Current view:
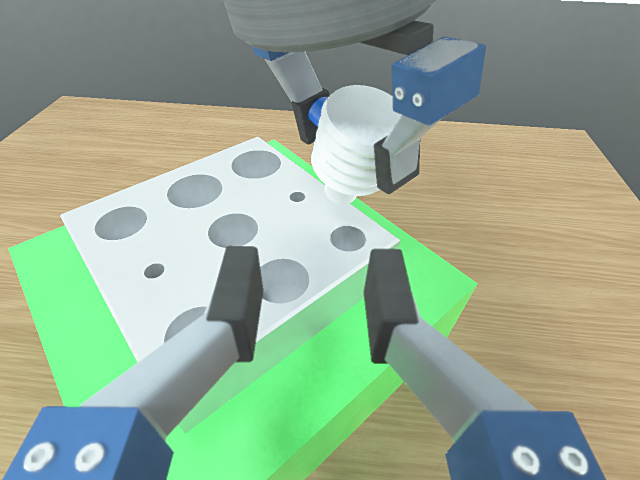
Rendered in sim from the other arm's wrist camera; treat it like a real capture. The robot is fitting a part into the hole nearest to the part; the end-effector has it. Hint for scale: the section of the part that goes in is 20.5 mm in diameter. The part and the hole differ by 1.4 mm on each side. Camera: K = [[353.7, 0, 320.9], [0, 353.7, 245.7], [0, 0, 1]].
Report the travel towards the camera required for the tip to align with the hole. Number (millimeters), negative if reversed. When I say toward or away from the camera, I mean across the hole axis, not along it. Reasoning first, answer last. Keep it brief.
Tip at (340, 191), hole at (348, 237)
Gap along the axis ≈ 28.3 mm
Pushed straight in, it lands at (338, 224)
Its miss has a component of 12.1 px further from the camera
Scale that way ≈ 1.06 px/mm
Offset = 12.1 / 1.06 = 11.4 mm
=> 11.4
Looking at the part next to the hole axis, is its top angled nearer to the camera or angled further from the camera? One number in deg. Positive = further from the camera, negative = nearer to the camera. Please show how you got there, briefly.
If it were straight, the part would be seen about 51° from end-on
It's seen about 40° from end-on
Its top leans 51 - 40 = 11° nearer to the camera, so its tip points further from the camera
=> -11
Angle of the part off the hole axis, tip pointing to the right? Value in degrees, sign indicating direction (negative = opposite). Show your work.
Tip at (340, 191)
50 mm back along its center line: (363, 129)
If it were straight, that would be at (346, 115)
The difference has a component of 18.5 px to the right
At about 1.98 px/mm, that's 18.5 / 1.98 = 9.3 mm
Its top leans asin(9.3 / 50) = 11° that way, so its tip points to the left
=> -11
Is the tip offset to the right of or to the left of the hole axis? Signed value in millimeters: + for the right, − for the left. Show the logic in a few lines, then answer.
Tip at (340, 191), hole at (348, 237)
Gap along the axis ≈ 28.3 mm
Pushed straight in, it lands at (338, 224)
Its miss has a component of 11.0 px to the left
Scale that way ≈ 1.5 px/mm
Offset = 11.0 / 1.5 = 7.3 mm
=> -7.3
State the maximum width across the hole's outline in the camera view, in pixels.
36
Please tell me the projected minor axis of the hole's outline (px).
25
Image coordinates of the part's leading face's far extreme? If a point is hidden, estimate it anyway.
(342, 179)
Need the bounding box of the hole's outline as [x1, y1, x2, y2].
[330, 225, 365, 250]
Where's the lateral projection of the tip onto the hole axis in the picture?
(351, 204)
